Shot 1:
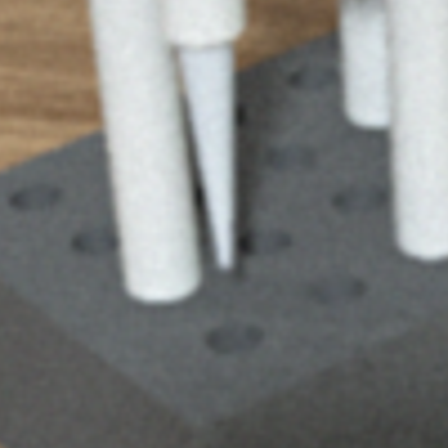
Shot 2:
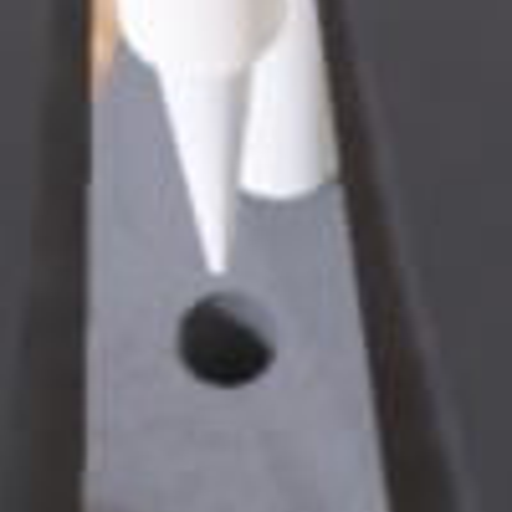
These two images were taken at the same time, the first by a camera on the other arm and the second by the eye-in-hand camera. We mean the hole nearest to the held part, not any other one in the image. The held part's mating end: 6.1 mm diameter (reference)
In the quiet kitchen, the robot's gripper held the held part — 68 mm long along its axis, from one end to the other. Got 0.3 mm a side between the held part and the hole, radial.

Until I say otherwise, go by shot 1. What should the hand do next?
It's lined up and straight, so slide it straight in.
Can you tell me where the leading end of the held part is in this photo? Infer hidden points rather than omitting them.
(225, 263)
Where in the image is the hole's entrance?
(235, 337)
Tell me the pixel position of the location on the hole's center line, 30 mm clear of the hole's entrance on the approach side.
(210, 96)
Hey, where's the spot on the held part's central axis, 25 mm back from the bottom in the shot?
(206, 55)
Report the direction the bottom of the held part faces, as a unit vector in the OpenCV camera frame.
[0.10, 0.76, 0.64]
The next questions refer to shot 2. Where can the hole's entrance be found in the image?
(227, 338)
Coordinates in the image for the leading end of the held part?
(220, 263)
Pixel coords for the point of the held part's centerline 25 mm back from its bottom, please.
(206, 38)
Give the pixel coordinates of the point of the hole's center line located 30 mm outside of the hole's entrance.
(208, 88)
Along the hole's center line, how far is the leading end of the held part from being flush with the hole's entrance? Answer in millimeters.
9.7 mm
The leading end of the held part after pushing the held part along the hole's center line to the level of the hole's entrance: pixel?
(225, 336)
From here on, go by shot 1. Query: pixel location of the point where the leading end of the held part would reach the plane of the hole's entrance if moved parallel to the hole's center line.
(233, 337)
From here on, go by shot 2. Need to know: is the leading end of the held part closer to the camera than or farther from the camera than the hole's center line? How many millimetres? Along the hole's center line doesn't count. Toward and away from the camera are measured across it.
farther, 0.2 mm
